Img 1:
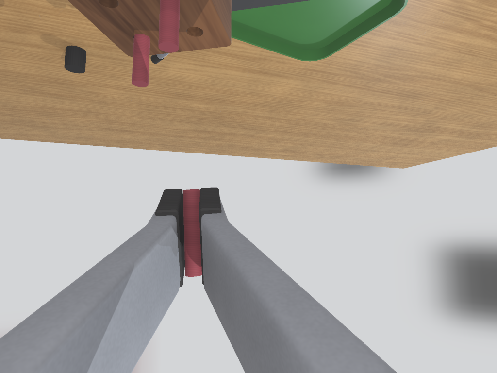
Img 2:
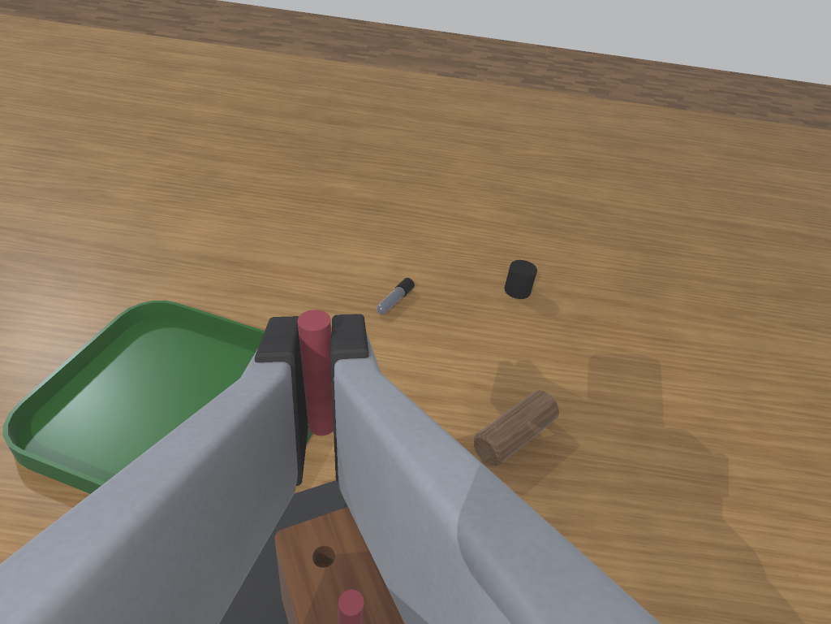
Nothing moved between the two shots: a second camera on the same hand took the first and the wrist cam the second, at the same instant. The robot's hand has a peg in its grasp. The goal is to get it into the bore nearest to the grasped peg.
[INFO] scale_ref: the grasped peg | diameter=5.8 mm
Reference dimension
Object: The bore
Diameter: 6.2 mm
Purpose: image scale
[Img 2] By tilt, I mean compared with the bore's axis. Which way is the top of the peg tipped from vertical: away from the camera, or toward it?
away
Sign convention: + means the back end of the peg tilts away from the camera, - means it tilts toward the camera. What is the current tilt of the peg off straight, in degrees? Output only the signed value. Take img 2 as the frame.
+3
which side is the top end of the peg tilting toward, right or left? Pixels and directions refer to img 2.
left
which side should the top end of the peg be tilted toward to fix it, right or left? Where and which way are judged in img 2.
right
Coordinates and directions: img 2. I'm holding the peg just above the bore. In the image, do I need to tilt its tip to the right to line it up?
No
